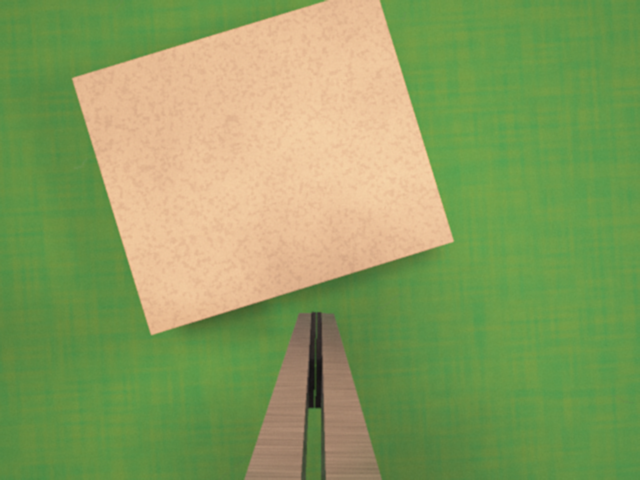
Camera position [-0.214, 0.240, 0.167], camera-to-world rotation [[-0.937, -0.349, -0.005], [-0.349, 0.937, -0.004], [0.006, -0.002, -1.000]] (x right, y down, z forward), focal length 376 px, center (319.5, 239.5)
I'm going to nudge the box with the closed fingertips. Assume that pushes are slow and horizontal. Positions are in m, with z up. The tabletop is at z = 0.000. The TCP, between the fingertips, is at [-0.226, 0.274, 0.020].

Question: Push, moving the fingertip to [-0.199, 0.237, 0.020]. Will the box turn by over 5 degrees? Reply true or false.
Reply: false

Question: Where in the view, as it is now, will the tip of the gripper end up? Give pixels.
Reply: [284, 221]

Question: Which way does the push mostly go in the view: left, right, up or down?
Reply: up

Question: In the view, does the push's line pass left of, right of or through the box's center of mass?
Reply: Through it

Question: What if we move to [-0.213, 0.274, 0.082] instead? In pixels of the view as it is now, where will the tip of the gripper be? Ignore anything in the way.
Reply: [263, 380]

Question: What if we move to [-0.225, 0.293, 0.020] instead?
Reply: [297, 379]

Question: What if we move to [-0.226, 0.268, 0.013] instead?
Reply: [320, 315]

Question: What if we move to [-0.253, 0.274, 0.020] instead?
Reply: [380, 358]

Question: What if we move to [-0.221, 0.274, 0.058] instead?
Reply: [300, 359]
